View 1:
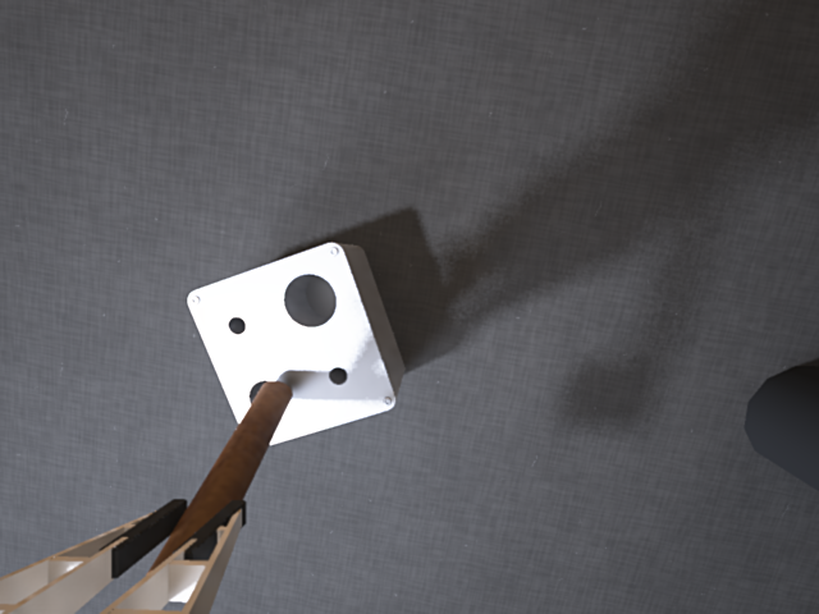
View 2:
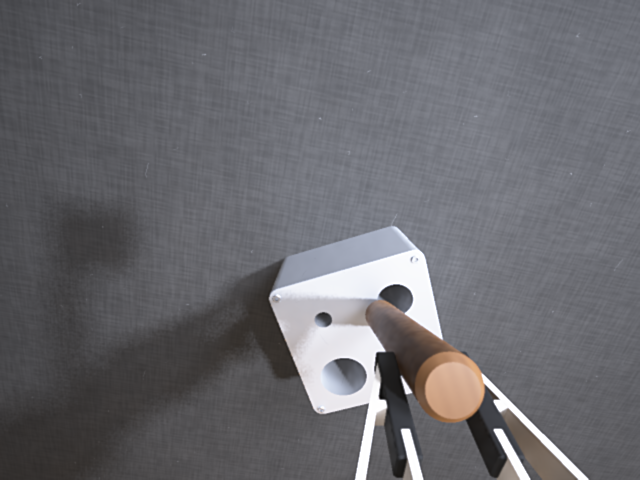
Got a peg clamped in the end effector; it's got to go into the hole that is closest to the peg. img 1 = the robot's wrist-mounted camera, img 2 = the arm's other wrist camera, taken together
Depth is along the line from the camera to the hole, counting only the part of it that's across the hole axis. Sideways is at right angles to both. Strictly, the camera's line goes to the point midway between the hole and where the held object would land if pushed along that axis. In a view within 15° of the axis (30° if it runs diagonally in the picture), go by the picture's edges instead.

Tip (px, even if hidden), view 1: (278, 390)
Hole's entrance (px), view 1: (266, 398)
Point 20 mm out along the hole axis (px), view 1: (249, 412)
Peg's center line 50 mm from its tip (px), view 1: (238, 463)
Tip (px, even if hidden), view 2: (379, 314)
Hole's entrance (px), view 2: (395, 300)
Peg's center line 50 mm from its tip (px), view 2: (401, 336)
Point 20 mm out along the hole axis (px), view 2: (403, 318)
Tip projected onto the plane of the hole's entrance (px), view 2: (378, 310)
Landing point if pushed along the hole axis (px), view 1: (282, 387)
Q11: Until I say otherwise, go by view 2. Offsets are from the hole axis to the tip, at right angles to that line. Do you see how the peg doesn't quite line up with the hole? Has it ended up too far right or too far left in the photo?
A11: It's ended up too far left.
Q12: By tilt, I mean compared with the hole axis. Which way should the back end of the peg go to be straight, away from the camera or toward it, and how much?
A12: Away from the camera, 18.9 degrees.
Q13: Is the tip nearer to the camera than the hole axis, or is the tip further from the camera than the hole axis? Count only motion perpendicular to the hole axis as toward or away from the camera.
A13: Further
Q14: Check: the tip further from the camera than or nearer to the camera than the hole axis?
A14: Further
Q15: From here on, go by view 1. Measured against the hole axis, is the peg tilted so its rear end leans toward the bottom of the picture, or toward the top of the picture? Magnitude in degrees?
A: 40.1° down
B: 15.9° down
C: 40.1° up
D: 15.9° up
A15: B
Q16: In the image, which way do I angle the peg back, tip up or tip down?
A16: Tip down
